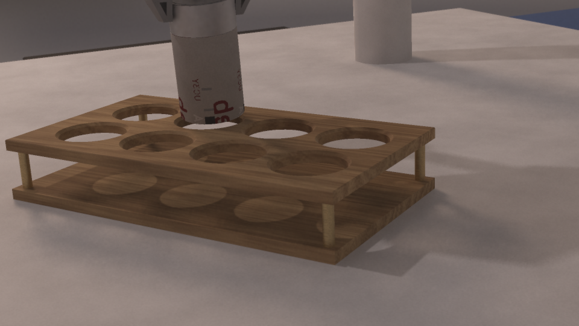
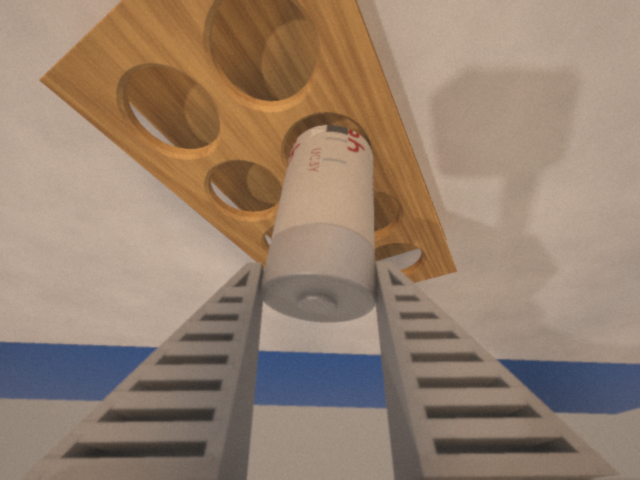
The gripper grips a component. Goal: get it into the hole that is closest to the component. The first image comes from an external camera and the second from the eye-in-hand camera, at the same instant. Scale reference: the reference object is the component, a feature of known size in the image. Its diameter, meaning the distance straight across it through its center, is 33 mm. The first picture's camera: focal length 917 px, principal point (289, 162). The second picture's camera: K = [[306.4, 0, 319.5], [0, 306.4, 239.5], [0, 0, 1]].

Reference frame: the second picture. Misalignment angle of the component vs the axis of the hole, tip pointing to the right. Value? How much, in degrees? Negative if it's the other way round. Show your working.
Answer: Tip at (331, 160)
50 mm back along its center line: (320, 269)
If it were straight, that would be at (333, 261)
The difference has a component of 13.8 px to the left
At about 3.32 px/mm, that's 13.8 / 3.32 = 4.2 mm
Its back end leans asin(4.2 / 50) = 5° that way, so its tip points to the right
Answer: 5
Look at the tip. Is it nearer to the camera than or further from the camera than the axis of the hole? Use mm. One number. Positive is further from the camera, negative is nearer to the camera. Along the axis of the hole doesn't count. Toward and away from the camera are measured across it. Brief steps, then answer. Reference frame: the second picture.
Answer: The second picture: tip at (331, 160), hole at (325, 155)
The first picture: tip at (212, 112), hole at (209, 119)
Let g be the gap along the axis, d the offset away from the second picture's camera, and s the offset to the right in the second picture
s ≈ 2.1 mm
In the second picture it looks 2.0 mm out along the axis: 0.56 g + 0.83 d - 0.01 s = 2.0
In the first picture it looks 3.4 mm out along the axis: 0.97 g - 0.23 d + 0.11 s = 3.4
Solving: g = 3.3 mm, d = 0.2 mm
Answer: 0.2
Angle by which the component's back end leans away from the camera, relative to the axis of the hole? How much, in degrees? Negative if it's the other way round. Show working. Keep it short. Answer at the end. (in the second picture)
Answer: If it were straight, the component would be seen about 35° from end-on
It's seen about 40° from end-on
Its back end leans 40 - 35 = 5° further from the camera, so its tip points nearer to the camera
Answer: 5
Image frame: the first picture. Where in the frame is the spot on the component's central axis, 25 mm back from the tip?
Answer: (207, 66)
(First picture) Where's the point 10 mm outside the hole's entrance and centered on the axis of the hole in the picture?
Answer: (208, 100)
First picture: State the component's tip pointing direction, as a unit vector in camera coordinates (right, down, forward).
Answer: [0.07, 0.91, 0.41]
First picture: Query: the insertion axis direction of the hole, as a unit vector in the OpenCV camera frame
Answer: [0.04, 0.95, 0.30]
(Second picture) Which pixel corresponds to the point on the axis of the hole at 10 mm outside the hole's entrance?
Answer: (326, 170)
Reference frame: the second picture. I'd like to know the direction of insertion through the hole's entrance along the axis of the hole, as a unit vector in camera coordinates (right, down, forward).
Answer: [0.01, -0.76, 0.65]
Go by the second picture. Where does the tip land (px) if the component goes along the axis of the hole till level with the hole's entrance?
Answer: (331, 155)
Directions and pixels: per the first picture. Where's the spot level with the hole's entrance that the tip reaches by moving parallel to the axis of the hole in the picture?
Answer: (213, 119)
